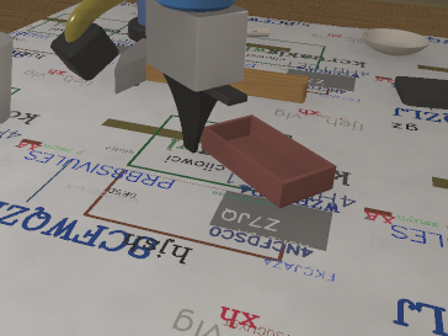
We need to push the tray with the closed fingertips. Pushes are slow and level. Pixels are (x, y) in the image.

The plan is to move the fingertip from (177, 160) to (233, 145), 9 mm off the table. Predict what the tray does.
It slides, and turns clockwise by about 15° (seen from above).
